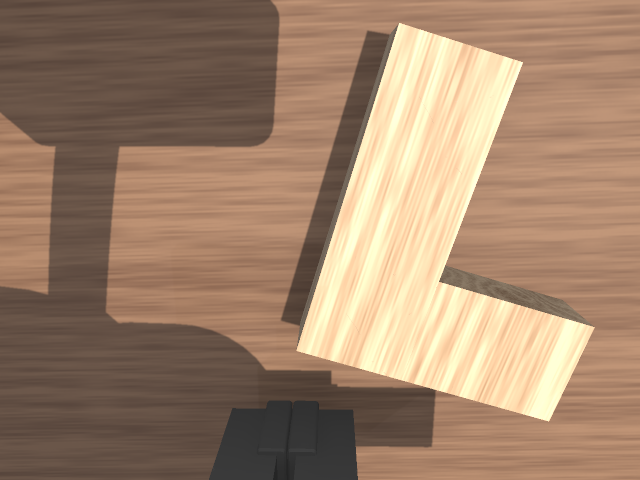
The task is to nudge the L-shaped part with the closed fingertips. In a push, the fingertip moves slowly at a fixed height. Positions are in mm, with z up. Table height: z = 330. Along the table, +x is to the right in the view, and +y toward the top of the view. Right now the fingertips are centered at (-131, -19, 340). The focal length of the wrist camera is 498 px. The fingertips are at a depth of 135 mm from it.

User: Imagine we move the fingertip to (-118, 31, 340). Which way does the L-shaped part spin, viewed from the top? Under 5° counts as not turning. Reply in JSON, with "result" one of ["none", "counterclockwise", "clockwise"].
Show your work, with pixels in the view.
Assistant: The push goes from (293, 437) to (345, 261).
In the view, it goes mostly up.
The center of mass is at (427, 255).
The push's line passes left of the center of mass.
Pushing up, left of the center of mass, turns it clockwise.
Answer: {"result": "clockwise"}
